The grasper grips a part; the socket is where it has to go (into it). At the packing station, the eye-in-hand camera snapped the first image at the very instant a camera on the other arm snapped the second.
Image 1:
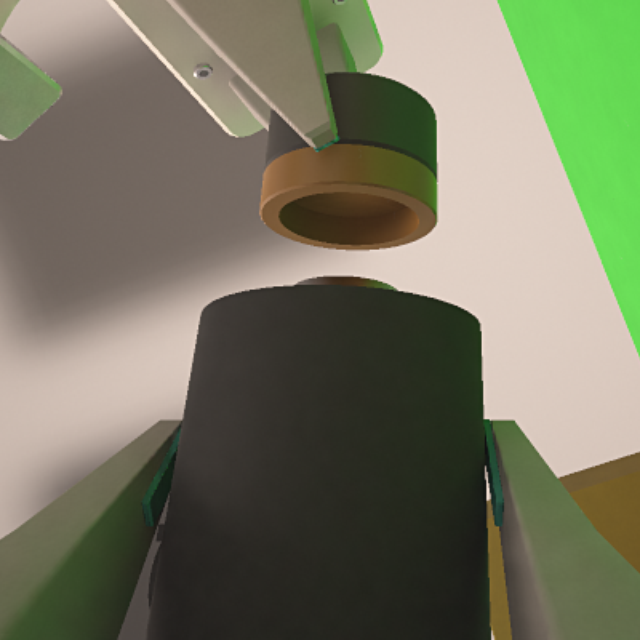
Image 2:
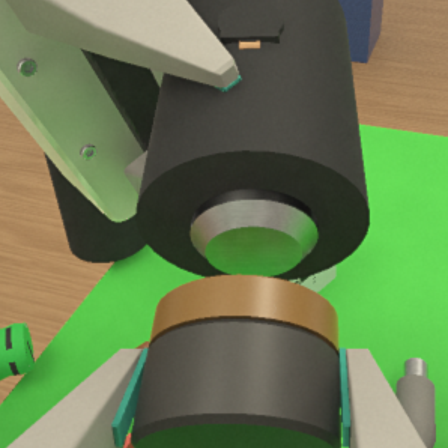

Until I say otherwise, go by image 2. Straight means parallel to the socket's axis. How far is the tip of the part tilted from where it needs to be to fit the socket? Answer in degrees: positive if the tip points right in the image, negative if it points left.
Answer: +2°
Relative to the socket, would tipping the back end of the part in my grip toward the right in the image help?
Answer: Yes
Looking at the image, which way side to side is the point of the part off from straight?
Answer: Right
